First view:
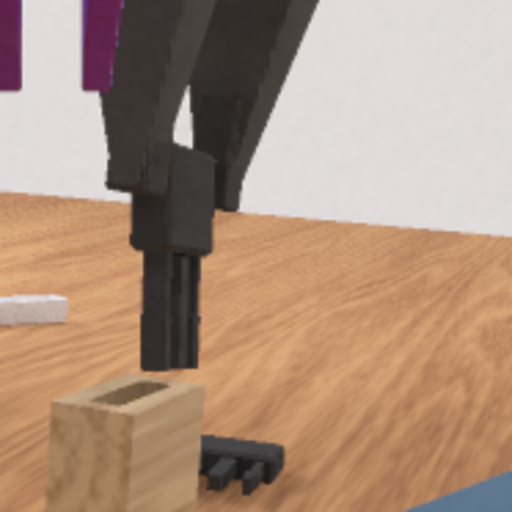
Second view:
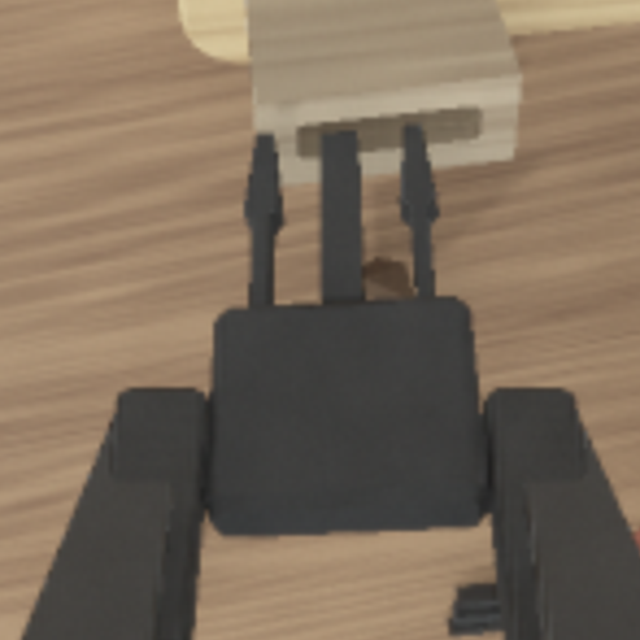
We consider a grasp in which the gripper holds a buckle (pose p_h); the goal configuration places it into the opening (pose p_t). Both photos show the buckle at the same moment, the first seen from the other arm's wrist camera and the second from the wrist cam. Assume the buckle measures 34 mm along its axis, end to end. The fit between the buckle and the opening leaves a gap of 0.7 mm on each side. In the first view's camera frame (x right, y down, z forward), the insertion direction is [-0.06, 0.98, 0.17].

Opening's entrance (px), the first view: [131, 392]
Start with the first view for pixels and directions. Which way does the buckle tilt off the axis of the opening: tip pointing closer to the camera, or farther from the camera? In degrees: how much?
8.4° closer
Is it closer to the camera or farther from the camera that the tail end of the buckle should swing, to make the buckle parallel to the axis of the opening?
Closer
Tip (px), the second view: [340, 140]
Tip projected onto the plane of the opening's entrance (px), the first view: [168, 390]
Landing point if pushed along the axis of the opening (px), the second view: [335, 114]
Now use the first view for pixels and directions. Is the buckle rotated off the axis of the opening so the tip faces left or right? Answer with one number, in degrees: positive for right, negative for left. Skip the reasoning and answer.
2.8
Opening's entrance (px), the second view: [389, 132]
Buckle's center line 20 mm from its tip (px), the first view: [173, 240]
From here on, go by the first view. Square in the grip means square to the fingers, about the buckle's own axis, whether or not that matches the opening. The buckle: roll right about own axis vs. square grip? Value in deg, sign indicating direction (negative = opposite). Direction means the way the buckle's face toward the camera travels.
5.0
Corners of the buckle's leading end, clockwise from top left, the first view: [139, 370], [173, 367], [198, 368], [165, 371]
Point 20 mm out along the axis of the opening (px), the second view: [426, 307]
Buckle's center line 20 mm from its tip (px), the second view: [344, 339]
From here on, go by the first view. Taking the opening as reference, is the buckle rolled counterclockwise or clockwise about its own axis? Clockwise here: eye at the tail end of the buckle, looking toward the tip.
Counterclockwise
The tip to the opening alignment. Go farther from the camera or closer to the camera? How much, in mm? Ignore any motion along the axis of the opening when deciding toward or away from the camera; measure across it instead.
3.8 mm closer
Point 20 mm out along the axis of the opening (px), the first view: [140, 262]
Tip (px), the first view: [170, 369]
